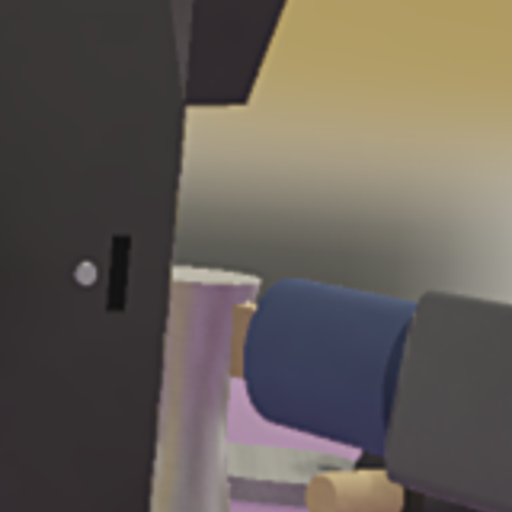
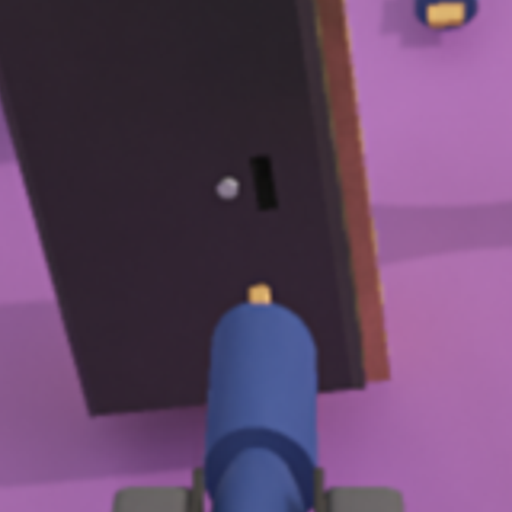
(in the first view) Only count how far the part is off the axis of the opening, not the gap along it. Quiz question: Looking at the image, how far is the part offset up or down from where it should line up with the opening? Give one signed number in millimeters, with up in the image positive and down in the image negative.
-3.3 mm
